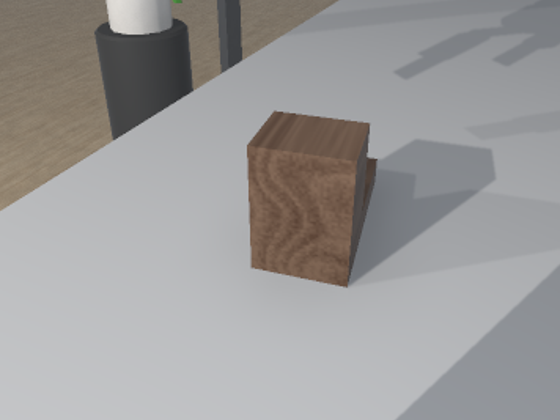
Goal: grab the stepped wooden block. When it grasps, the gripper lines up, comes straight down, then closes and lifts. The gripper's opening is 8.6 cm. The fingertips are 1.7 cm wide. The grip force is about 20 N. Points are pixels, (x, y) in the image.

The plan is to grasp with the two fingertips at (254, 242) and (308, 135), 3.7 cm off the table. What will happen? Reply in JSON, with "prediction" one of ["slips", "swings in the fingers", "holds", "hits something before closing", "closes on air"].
{"prediction": "holds"}
